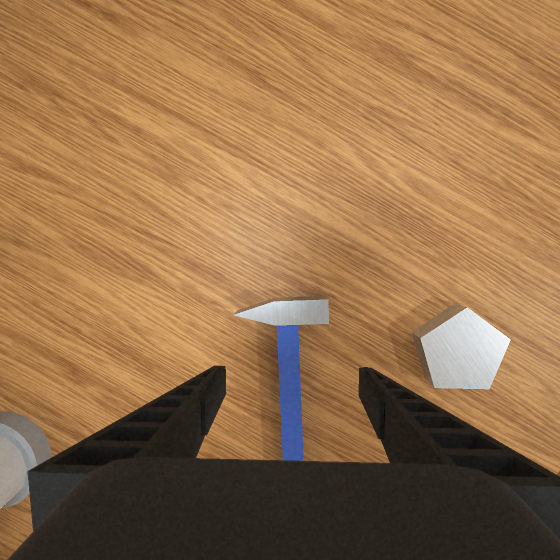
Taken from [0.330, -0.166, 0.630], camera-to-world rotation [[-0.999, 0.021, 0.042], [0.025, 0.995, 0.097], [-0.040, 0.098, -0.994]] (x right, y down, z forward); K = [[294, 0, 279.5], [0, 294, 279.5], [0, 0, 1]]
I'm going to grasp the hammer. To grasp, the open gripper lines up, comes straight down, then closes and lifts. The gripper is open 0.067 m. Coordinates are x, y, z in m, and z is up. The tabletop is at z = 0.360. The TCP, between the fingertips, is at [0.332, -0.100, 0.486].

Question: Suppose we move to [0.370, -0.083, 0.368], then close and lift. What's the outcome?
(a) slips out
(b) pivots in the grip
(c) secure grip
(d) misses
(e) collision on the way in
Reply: e
